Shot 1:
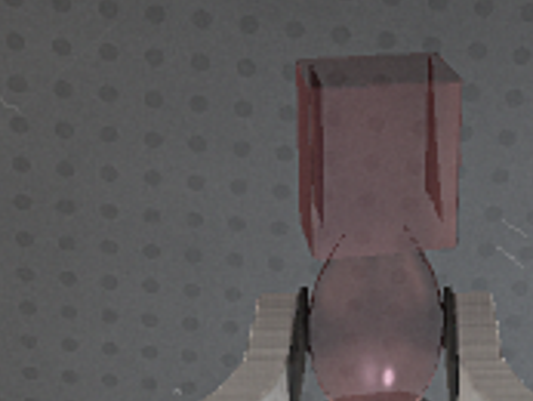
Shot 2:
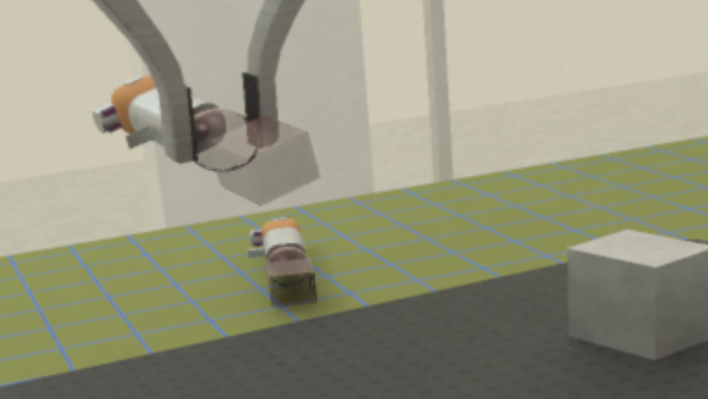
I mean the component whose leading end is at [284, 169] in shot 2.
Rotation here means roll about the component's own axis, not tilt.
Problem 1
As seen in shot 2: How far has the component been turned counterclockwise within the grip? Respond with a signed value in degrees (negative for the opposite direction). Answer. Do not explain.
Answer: 13

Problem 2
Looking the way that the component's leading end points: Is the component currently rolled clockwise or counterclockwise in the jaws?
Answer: Clockwise

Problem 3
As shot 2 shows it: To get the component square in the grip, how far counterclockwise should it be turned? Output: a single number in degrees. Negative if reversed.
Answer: -13
